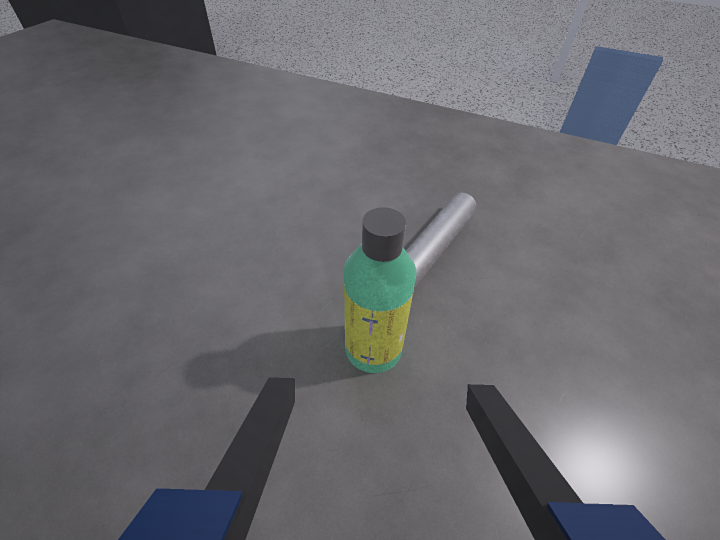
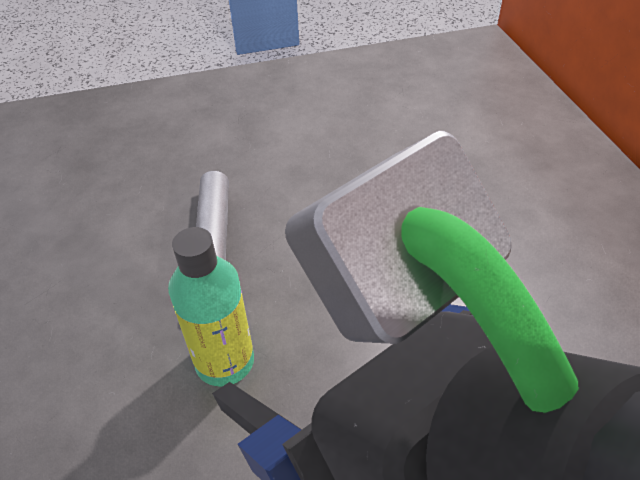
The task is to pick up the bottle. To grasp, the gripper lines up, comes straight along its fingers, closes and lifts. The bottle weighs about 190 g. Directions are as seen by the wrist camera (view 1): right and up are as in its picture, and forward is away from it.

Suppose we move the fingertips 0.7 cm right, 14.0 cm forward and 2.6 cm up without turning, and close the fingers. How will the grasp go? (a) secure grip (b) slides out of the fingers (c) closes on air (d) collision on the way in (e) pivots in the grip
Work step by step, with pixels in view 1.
Open fingertips: (332, 302) and (426, 305)
Their height above the table: 7.5 cm
Way in: clear.
The fingers overlap it by 3.0 cm from their tips.
Width at the pads: 5.1 cm
Once gripped, the pads press on it about 10° from head-on.
Weight: about 190 g
Center of mass: (377, 304)
The pads can hold that.
Answer: a

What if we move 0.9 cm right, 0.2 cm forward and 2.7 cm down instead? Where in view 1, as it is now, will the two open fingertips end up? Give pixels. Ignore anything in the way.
(316, 449) and (484, 455)

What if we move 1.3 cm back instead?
(290, 397) and (474, 404)

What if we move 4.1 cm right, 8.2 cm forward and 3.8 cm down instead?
(381, 411) and (496, 415)

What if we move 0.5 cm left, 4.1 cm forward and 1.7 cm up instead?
(299, 334) and (436, 338)
